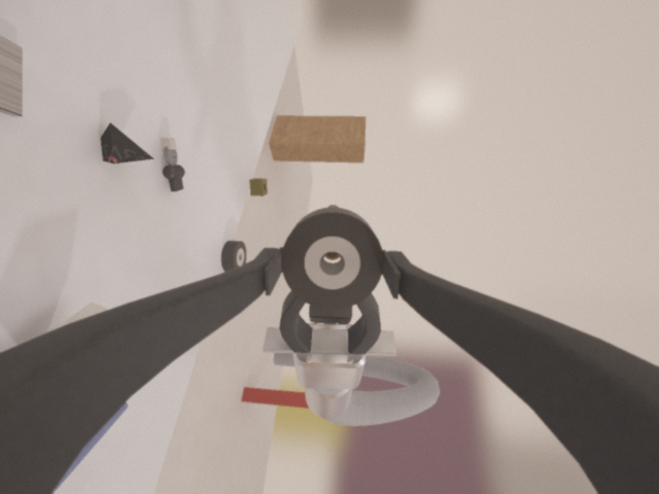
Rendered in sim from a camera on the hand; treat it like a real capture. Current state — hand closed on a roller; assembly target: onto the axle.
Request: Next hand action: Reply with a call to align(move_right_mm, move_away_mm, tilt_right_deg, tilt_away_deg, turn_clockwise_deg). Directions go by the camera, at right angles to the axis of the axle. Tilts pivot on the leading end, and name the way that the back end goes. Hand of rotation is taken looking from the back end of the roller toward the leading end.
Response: align(0.0, 0.1, 0, 0, 0)

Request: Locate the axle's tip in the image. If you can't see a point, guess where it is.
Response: (332, 251)

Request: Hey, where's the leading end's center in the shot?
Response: (332, 252)

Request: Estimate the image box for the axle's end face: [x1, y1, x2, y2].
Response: [326, 246, 338, 257]

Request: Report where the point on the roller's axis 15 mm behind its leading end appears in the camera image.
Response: (332, 262)

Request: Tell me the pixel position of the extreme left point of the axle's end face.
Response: (326, 251)

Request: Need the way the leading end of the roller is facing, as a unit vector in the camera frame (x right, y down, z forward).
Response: [0.02, -0.27, 0.96]

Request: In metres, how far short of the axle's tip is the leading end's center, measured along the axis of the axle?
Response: 0.0006 m

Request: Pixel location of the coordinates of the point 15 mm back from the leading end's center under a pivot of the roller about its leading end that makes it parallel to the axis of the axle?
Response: (332, 262)
